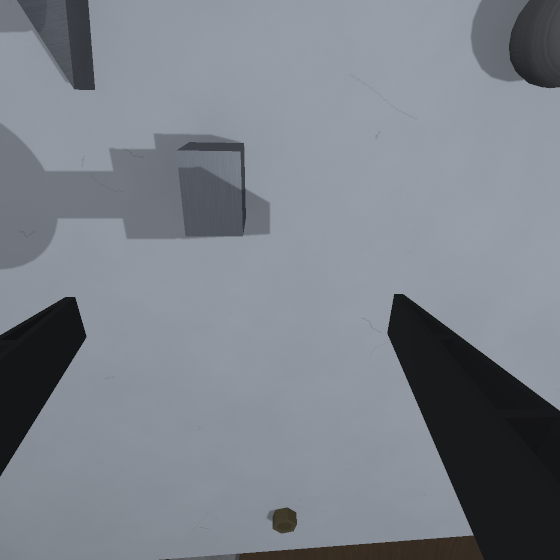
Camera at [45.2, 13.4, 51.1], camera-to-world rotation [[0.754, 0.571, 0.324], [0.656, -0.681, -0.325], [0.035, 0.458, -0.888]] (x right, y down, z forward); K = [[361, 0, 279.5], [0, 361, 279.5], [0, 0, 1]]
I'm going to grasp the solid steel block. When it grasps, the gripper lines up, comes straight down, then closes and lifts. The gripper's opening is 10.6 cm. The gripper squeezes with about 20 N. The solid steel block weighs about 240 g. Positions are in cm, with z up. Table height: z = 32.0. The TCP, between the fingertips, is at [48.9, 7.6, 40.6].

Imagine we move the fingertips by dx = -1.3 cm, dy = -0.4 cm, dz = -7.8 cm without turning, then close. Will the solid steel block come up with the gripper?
Yes

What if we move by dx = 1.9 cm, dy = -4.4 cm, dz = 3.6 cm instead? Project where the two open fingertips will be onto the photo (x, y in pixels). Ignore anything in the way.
[17, 507] and [359, 497]

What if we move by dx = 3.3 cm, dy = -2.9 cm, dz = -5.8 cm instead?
[162, 325] and [358, 323]

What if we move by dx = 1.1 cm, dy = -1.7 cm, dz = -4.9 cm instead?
[132, 297] and [348, 295]

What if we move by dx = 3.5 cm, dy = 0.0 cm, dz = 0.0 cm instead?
[170, 368] and [451, 364]

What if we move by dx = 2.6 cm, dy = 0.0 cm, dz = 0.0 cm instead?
[148, 356] and [436, 351]

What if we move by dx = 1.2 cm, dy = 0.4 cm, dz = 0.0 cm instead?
[119, 329] and [421, 325]
